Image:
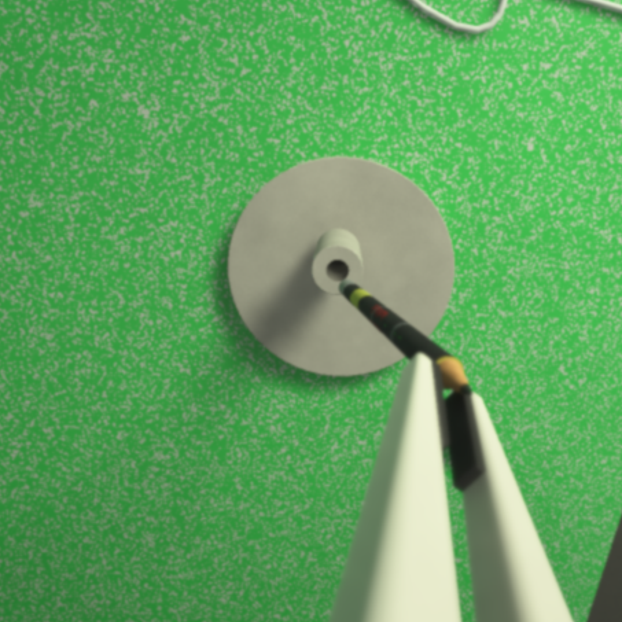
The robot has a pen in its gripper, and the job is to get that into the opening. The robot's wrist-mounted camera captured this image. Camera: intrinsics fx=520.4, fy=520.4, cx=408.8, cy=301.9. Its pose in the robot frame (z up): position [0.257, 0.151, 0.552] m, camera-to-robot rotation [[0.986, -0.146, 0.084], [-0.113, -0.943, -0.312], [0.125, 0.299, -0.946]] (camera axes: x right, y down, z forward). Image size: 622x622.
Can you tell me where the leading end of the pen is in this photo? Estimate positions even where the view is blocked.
x=346, y=287

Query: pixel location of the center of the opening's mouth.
x=337, y=270

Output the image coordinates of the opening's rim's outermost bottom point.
x=338, y=281

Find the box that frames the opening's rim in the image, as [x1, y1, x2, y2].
[325, 259, 349, 281]

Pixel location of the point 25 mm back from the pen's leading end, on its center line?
x=357, y=297

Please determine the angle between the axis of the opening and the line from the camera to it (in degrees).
14

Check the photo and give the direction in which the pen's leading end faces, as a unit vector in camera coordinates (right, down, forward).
[-0.29, -0.18, 0.94]

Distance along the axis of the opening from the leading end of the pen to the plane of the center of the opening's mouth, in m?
Hard to tell when looking along the axis: about 0.0130 to 0.0390 m. A look from the side would help.

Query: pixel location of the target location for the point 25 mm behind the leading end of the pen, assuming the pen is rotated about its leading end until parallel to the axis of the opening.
x=347, y=305

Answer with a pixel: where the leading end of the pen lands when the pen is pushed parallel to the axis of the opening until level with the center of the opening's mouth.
x=345, y=271

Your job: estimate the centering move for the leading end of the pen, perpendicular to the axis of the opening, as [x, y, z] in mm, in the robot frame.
[-3.8, 0.8, 0.0]

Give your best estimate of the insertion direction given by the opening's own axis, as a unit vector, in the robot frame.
[0.00, 0.00, -1.00]

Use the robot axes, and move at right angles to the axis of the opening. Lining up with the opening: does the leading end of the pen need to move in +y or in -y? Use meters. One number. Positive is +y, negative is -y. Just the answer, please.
0.0008

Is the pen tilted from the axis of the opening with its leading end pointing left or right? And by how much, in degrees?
10 deg left

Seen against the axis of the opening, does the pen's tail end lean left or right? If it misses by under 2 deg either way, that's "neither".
Right

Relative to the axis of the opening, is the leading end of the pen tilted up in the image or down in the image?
Down

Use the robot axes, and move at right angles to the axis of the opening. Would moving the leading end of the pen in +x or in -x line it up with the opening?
-x
